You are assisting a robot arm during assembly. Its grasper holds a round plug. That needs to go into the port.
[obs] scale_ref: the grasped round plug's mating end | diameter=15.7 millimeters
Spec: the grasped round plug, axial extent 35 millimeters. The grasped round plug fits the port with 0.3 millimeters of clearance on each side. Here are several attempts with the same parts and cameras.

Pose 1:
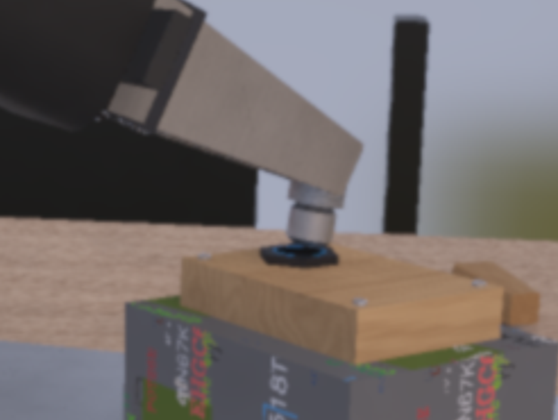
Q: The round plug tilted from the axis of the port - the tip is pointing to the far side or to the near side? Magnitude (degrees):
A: near side, 4 degrees
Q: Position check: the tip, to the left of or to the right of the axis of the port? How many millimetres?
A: right, 3 mm
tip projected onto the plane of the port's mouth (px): (307, 251)

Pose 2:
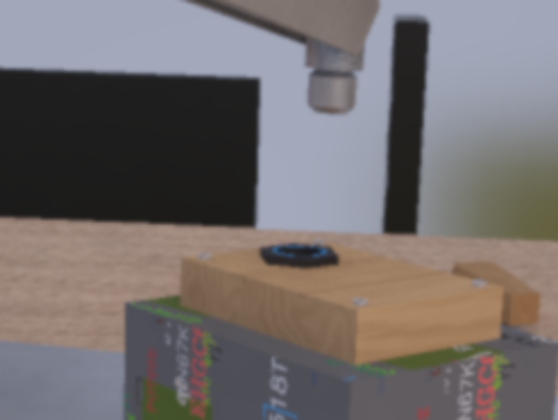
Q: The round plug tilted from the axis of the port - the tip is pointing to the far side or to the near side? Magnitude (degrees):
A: 0 degrees
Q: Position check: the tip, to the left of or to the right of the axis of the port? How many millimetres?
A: right, 8 mm
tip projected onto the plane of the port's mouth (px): (324, 254)

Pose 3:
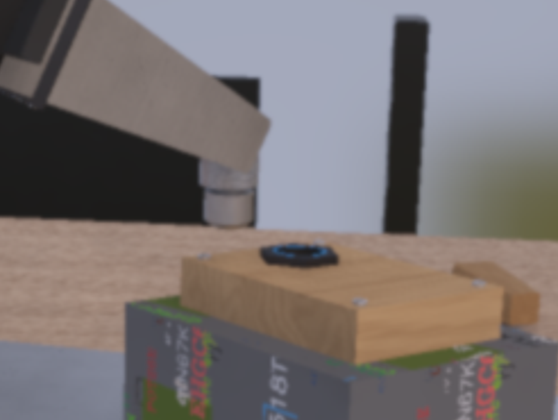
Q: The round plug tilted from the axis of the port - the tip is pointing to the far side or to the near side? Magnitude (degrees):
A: far side, 4 degrees
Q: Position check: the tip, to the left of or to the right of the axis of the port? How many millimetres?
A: left, 24 mm
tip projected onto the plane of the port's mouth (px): (227, 256)

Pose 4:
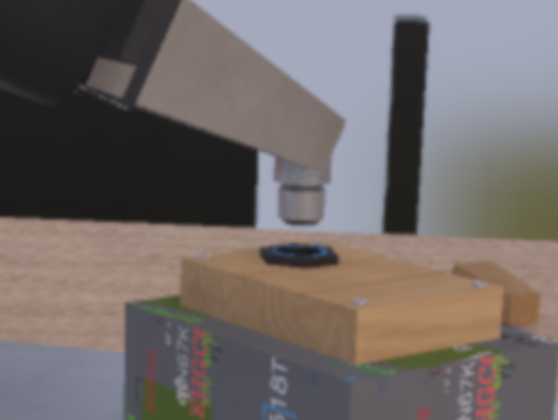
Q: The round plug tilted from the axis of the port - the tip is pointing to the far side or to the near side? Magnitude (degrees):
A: 0 degrees
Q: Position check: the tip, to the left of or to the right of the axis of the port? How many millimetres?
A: 0 mm
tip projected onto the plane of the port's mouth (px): (299, 250)

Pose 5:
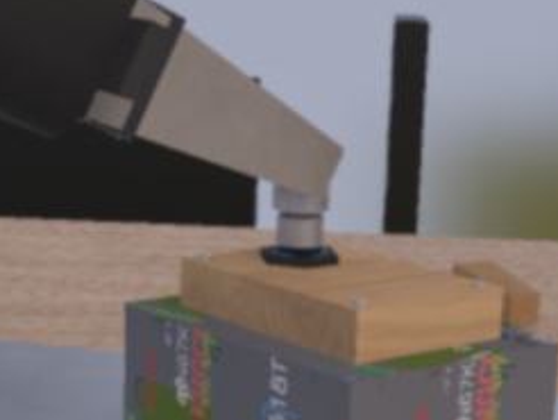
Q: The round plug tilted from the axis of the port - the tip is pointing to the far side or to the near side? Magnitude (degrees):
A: 0 degrees
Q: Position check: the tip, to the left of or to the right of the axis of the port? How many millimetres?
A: 0 mm
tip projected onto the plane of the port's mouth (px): (299, 250)
